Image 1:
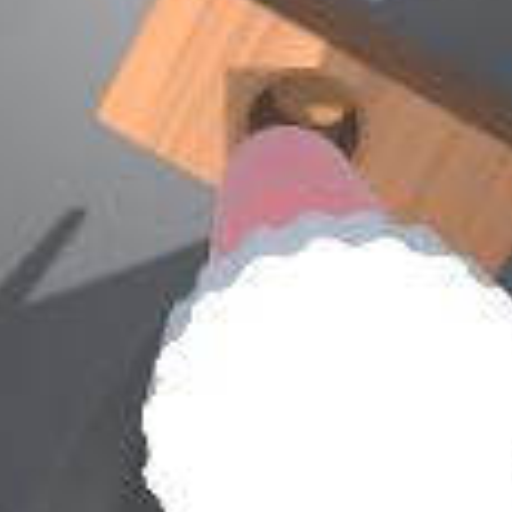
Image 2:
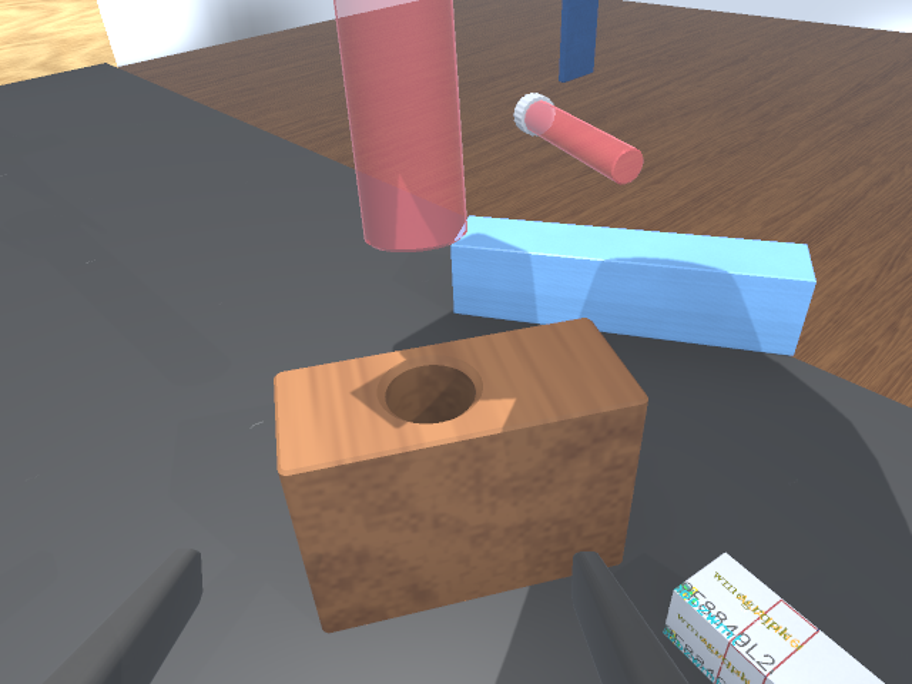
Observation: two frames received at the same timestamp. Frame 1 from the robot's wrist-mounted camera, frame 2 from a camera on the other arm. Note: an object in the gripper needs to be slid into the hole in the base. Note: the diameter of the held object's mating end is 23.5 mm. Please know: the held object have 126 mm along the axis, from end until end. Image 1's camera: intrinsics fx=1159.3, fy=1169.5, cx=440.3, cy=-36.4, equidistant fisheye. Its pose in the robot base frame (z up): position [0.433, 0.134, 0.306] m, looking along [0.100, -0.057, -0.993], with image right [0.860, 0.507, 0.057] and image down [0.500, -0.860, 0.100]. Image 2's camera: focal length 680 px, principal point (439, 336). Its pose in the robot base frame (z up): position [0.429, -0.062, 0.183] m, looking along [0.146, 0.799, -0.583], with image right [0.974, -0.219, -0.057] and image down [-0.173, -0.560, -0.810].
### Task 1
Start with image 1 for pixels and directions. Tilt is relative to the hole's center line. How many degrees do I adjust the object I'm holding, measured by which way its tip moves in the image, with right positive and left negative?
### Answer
6°

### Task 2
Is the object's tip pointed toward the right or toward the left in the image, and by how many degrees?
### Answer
Toward the left, 6°

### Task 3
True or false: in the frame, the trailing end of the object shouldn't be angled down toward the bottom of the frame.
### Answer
False

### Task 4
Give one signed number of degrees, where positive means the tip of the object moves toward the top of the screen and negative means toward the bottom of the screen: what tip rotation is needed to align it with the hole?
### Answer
9
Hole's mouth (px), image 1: (302, 132)
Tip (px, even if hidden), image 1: (287, 191)
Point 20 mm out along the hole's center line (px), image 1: (296, 157)
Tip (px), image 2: (416, 237)
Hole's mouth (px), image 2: (429, 387)
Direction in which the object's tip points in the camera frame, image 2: [0.08, 0.90, 0.42]
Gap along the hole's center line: 44.3 mm
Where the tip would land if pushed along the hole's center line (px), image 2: (429, 386)
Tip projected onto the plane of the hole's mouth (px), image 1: (302, 130)
